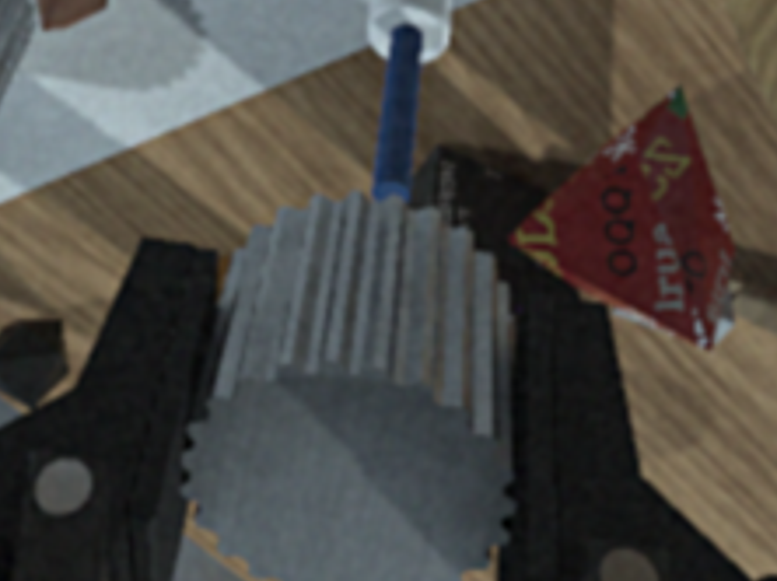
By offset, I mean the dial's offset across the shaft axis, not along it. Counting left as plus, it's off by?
1 mm
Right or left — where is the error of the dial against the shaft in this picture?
Left
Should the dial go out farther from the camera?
Yes
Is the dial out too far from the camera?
No
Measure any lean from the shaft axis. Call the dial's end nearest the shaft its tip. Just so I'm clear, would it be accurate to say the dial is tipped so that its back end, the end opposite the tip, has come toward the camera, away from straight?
Yes
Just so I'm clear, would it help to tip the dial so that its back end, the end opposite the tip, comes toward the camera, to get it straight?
No
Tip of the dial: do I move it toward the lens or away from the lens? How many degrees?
Toward the lens, 11°
